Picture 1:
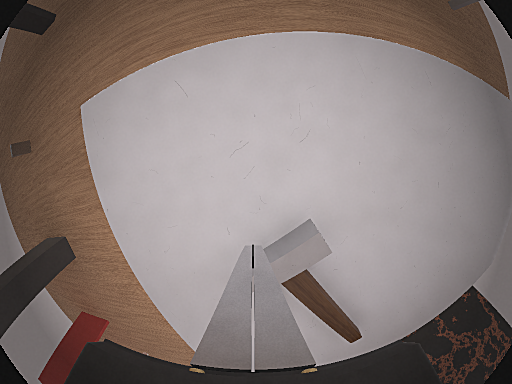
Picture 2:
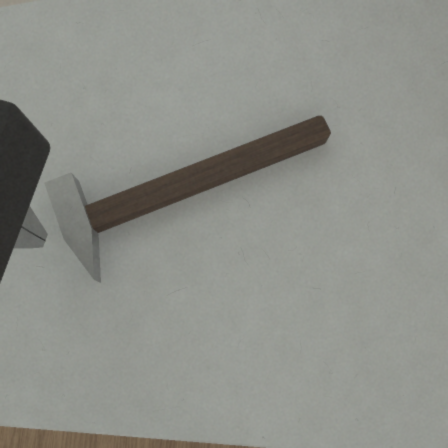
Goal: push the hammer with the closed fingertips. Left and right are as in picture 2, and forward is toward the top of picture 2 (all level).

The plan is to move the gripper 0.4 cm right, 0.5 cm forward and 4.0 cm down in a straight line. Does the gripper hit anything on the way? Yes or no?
Yes
